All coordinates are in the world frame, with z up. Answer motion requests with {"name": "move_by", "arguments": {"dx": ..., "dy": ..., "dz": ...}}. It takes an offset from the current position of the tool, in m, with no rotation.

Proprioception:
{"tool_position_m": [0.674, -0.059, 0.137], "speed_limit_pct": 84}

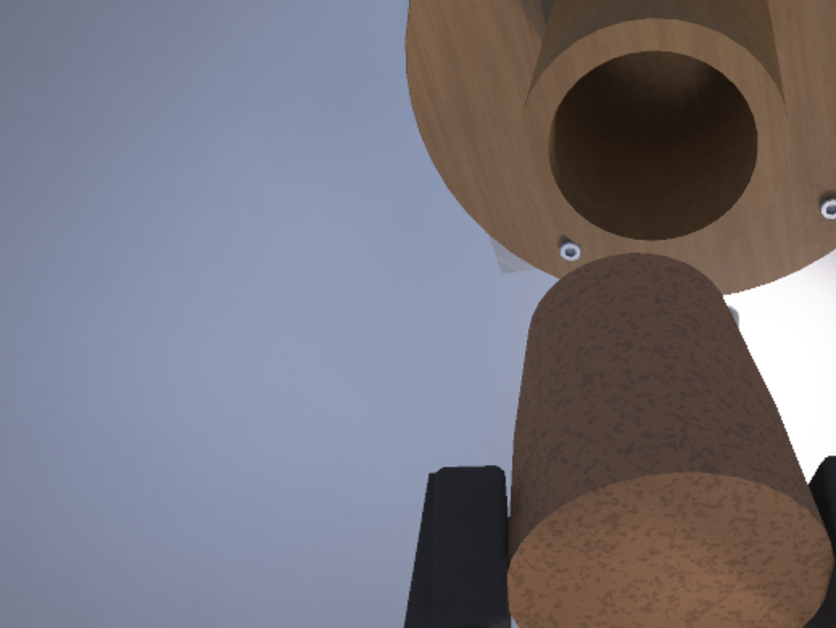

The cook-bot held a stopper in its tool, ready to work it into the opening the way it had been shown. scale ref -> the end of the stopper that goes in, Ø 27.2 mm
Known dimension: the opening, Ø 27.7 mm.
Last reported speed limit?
84%
